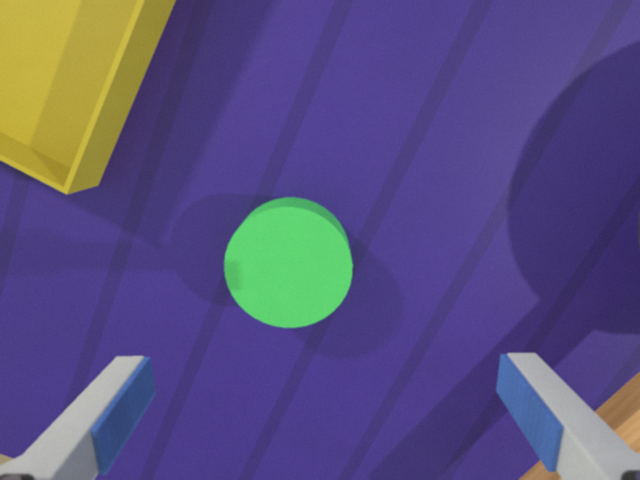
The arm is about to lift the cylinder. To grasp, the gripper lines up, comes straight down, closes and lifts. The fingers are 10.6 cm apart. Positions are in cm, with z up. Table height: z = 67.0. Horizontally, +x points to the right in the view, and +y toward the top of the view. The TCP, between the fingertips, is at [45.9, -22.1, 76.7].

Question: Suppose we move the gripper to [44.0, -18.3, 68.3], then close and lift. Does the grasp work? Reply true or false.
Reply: false

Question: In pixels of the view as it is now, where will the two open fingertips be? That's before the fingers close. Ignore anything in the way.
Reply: [173, 203] and [394, 200]

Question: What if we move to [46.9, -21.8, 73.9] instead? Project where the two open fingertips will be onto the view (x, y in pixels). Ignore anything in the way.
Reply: [207, 323] and [493, 320]

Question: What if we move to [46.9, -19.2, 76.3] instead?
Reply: [180, 281] and [536, 278]

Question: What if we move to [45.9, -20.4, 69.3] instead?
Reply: [211, 251] and [437, 248]

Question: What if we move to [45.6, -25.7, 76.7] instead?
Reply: [154, 469] and [473, 467]

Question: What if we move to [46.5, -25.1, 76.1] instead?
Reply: [185, 442] and [495, 440]

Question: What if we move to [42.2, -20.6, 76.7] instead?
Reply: [23, 329] and [378, 326]

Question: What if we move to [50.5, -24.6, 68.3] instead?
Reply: [309, 322] and [513, 320]

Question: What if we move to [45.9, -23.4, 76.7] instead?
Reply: [158, 411] and [492, 408]
